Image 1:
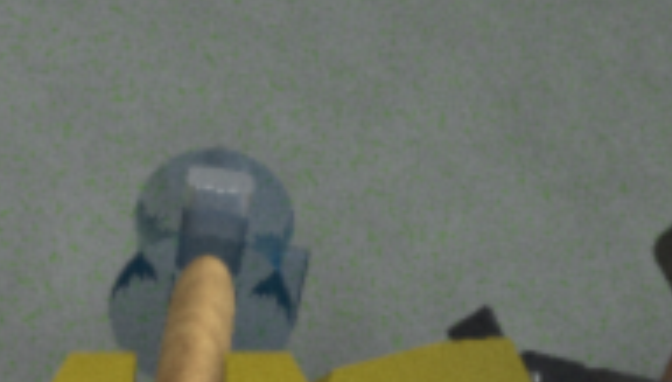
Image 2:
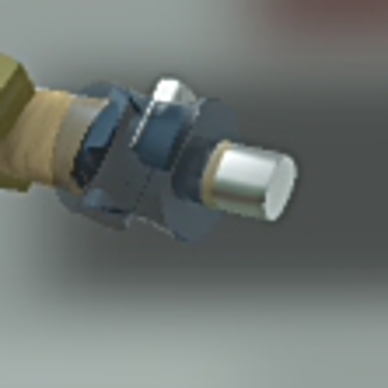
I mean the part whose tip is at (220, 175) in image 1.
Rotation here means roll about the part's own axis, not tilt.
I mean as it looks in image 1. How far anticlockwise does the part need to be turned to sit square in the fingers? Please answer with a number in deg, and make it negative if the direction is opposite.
+7
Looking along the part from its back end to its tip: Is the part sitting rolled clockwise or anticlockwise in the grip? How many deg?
clockwise, 7 degrees
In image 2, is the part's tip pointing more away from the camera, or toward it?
toward
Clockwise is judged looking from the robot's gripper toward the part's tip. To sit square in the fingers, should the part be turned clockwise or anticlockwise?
anticlockwise
